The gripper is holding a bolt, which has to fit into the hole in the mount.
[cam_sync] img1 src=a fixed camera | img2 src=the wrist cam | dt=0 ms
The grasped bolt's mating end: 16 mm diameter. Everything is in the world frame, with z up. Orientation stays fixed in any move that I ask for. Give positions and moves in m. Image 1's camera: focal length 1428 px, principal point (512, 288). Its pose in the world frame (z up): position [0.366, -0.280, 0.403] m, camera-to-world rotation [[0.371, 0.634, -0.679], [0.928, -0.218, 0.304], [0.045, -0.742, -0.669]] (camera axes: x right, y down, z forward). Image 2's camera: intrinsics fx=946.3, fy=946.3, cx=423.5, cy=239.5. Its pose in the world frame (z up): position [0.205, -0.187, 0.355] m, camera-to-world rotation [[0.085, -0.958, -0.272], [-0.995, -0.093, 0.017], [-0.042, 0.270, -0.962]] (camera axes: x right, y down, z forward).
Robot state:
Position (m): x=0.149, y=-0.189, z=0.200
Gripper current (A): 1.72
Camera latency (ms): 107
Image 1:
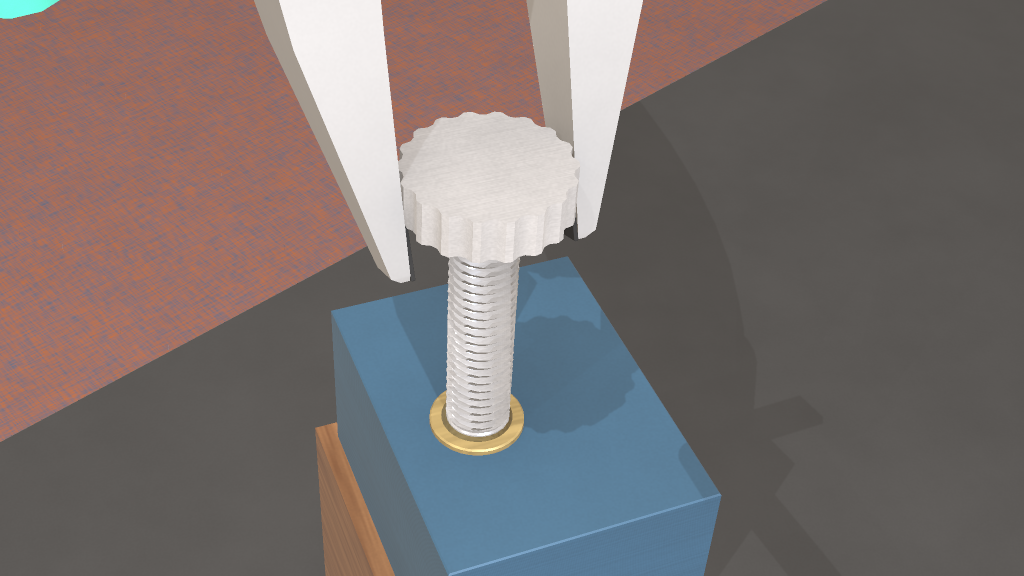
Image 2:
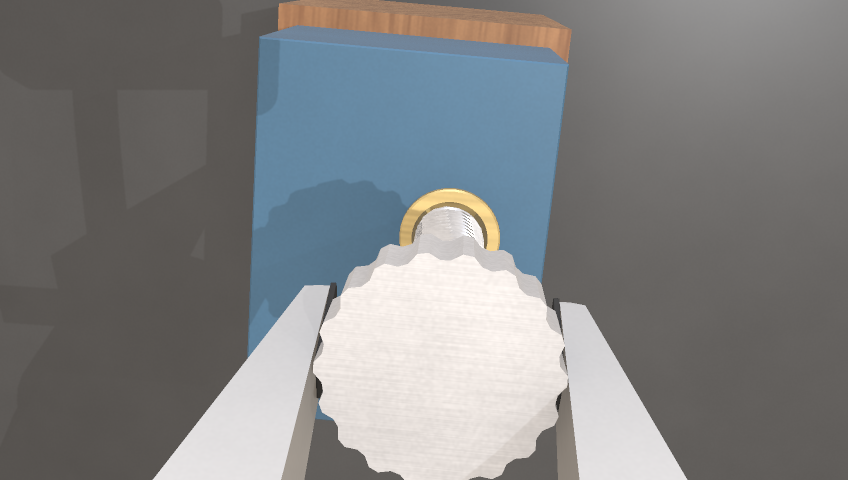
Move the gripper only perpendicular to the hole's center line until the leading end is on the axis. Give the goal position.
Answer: x=0.149, y=-0.189, z=0.200
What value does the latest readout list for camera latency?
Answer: 107 ms
